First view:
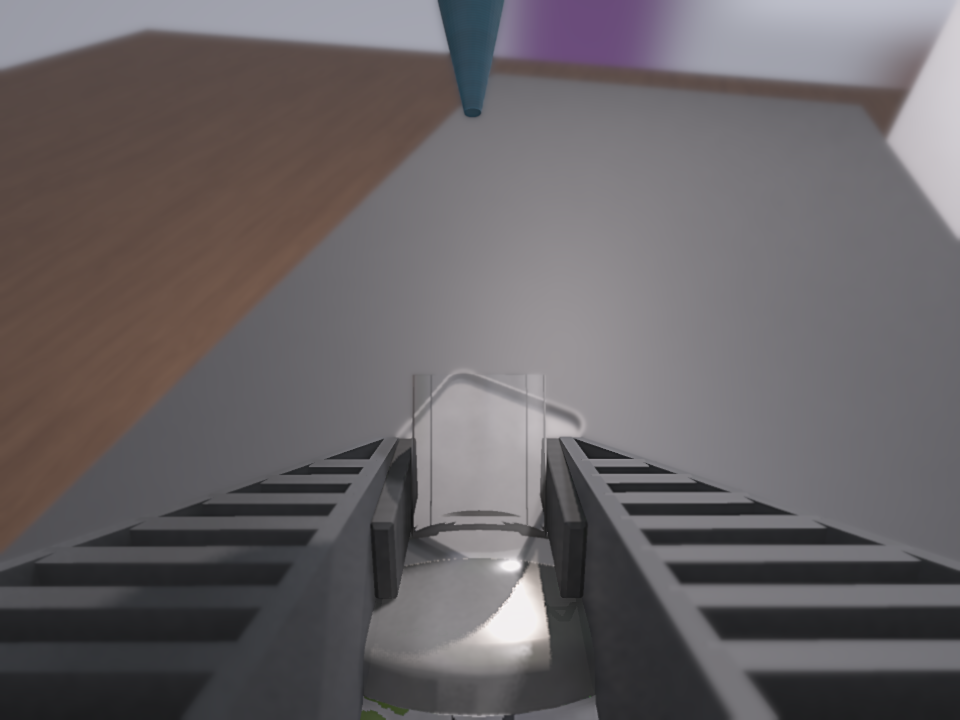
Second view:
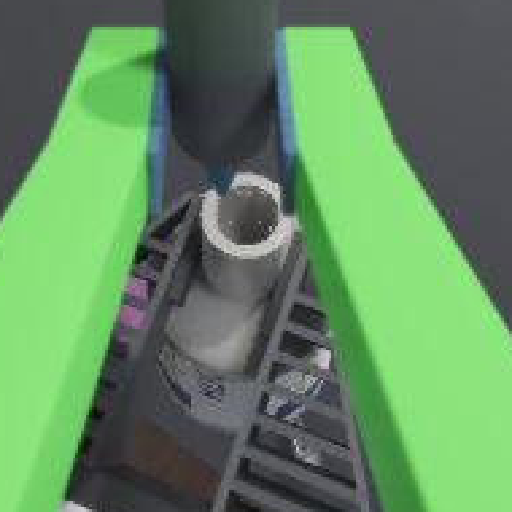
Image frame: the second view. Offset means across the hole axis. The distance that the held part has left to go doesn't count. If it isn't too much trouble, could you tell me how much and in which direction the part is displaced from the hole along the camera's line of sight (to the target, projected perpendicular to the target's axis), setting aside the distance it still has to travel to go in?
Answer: 9.8 mm toward the camera

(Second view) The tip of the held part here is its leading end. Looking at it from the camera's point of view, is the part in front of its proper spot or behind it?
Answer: front

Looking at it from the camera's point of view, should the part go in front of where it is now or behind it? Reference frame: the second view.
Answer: behind

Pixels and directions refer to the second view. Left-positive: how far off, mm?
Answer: 4.2 mm

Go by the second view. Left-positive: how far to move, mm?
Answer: -4.2 mm

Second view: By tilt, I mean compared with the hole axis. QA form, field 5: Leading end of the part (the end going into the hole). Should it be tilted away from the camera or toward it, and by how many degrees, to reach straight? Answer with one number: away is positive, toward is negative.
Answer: 2°

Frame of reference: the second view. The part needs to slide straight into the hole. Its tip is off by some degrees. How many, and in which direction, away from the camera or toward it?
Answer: 2 degrees, toward the camera.
